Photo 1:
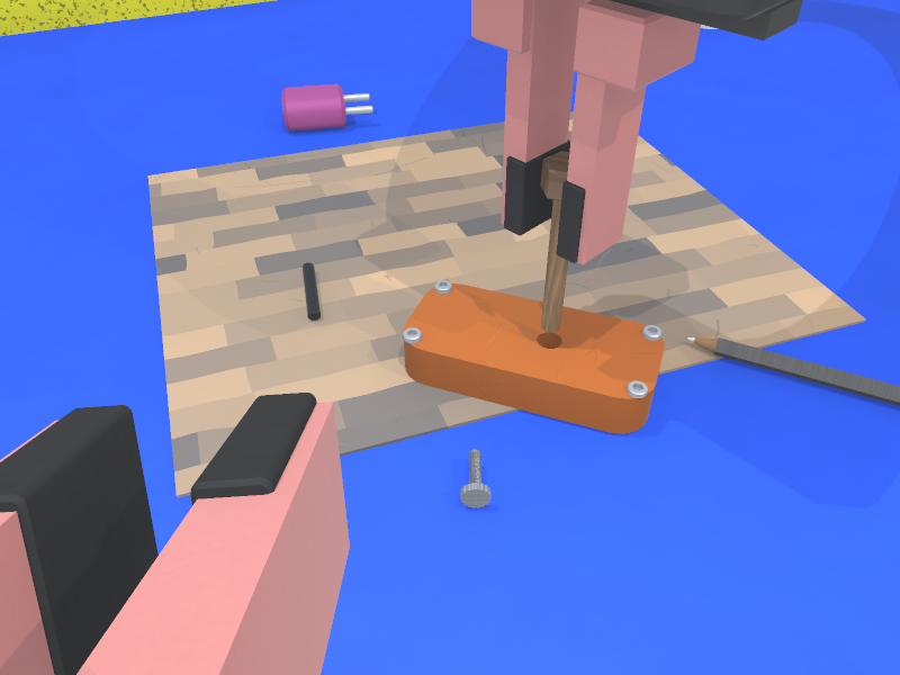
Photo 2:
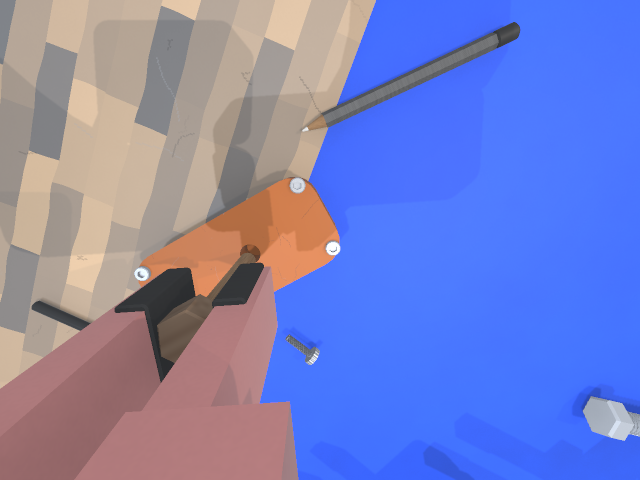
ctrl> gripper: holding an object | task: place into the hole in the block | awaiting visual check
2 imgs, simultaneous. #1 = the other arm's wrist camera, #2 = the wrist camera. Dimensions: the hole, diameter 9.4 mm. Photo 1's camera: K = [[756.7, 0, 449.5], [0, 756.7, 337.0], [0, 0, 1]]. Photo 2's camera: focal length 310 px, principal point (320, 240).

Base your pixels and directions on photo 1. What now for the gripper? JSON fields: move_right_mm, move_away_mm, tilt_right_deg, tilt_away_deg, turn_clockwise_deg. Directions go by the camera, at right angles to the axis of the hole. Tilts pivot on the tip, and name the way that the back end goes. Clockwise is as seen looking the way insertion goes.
{"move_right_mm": 0.1, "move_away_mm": 0.8, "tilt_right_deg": 0, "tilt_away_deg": 0, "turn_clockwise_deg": 0}
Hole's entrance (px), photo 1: (549, 340)
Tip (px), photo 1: (550, 327)
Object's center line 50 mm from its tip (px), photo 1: (563, 205)
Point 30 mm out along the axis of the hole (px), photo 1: (556, 273)
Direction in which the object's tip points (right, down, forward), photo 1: [0.00, 0.77, 0.64]
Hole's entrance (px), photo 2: (250, 254)
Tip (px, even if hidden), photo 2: (248, 260)
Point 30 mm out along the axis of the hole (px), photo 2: (233, 277)
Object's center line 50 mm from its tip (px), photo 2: (209, 312)
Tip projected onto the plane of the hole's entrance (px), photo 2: (251, 255)
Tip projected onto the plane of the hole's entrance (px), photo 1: (549, 341)
